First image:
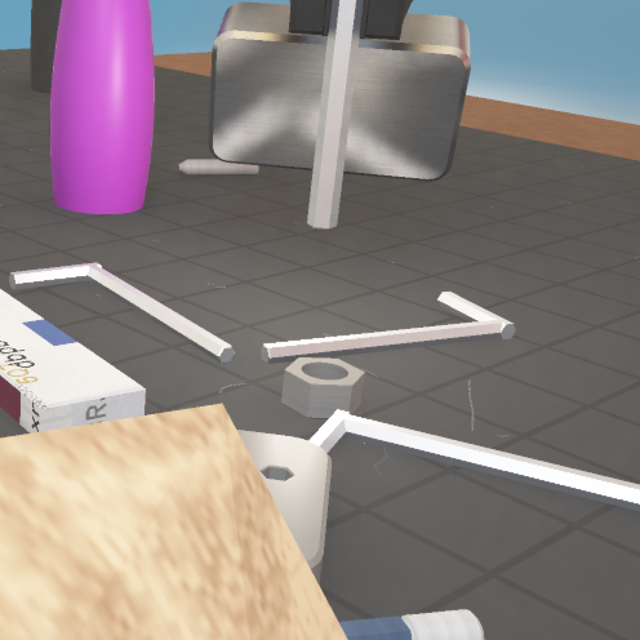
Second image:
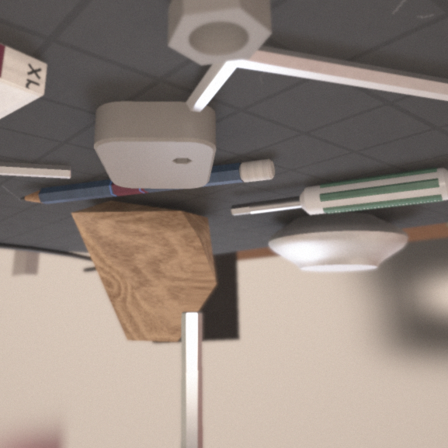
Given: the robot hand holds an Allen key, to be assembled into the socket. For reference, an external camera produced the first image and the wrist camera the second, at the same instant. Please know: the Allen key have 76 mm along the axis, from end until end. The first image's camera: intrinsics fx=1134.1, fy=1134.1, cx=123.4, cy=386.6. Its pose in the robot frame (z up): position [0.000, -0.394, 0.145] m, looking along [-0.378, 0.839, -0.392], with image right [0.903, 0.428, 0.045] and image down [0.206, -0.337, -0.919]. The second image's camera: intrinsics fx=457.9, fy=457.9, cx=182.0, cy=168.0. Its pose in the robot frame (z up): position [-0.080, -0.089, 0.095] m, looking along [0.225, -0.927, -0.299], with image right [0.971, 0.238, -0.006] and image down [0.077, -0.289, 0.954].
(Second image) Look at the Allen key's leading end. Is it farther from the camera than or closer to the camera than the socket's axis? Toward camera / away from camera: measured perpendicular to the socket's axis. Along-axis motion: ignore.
Closer

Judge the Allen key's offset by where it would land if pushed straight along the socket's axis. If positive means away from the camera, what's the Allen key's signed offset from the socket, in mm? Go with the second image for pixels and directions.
-11 mm

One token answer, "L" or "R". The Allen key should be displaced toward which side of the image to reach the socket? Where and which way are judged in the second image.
L

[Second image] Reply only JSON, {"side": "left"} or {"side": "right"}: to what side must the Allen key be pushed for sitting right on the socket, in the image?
{"side": "left"}

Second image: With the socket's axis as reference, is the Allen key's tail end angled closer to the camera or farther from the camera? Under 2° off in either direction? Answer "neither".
neither
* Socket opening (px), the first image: (277, 472)
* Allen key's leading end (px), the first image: (321, 226)
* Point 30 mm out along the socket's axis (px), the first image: (294, 316)
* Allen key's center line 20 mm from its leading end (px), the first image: (335, 109)
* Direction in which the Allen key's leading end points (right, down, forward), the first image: [-0.05, 0.92, 0.39]
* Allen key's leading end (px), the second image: (191, 311)
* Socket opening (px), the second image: (182, 161)
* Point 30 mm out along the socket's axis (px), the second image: (181, 262)
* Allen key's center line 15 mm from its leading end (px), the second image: (191, 377)
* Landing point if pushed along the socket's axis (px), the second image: (191, 148)
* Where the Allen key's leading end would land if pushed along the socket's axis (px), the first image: (295, 449)
